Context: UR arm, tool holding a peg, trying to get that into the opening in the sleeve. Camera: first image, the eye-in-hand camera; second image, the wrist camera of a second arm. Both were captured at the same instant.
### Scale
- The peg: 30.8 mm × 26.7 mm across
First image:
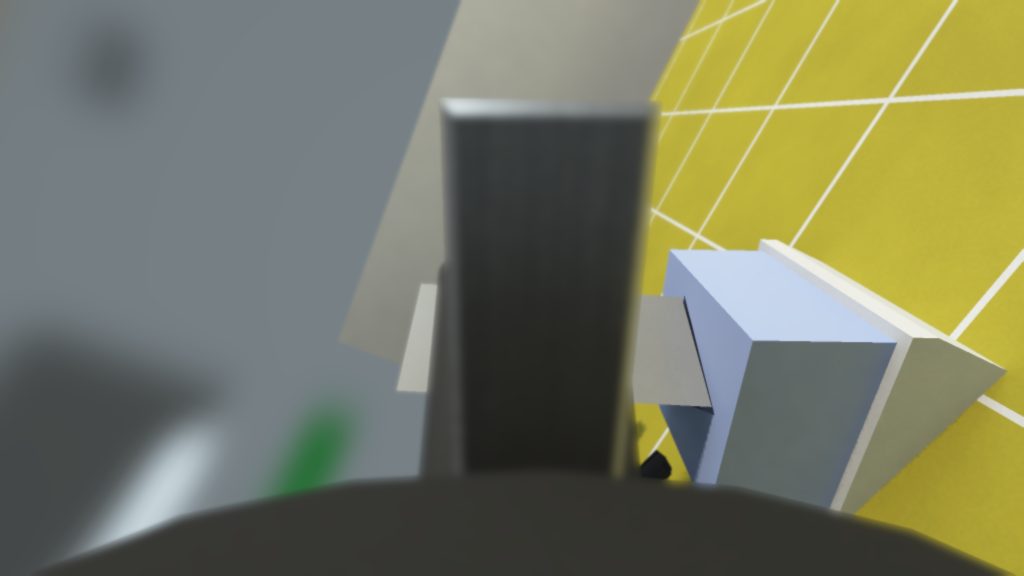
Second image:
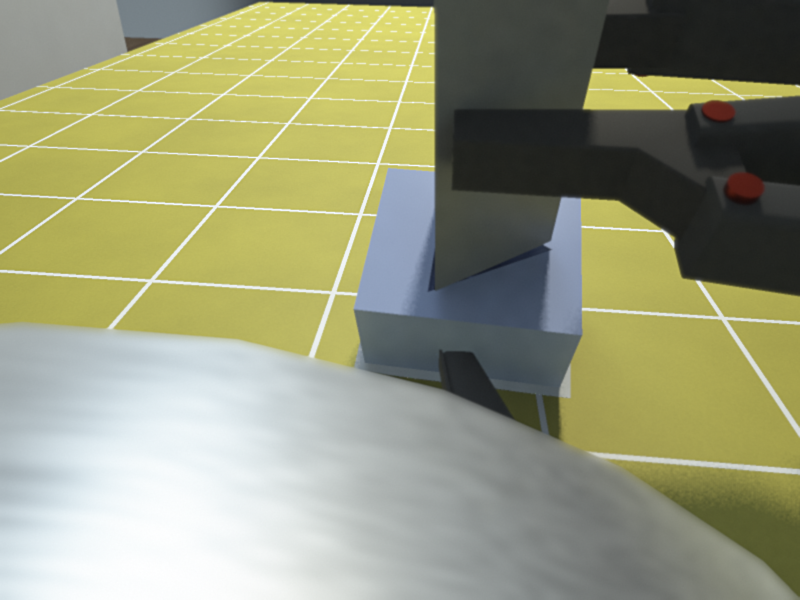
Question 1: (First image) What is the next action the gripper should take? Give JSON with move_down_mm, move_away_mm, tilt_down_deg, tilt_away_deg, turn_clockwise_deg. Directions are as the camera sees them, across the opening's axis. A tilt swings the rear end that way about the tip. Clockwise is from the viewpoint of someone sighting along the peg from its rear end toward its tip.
{"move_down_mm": 0.1, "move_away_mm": 0.1, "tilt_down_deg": 2, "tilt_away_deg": 1, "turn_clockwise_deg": 6}
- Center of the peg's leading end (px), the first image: (683, 366)
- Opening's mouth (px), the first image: (686, 367)
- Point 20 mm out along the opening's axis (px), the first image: (605, 365)
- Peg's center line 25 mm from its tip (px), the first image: (583, 361)
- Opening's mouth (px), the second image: (474, 242)
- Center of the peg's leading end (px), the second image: (474, 239)
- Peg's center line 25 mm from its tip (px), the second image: (481, 157)
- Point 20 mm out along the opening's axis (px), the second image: (480, 181)
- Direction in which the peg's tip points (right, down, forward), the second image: [0.06, 0.58, 0.81]
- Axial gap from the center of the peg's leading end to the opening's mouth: 0.7 mm
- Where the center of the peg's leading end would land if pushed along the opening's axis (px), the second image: (474, 241)
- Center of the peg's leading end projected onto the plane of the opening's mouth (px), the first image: (686, 366)
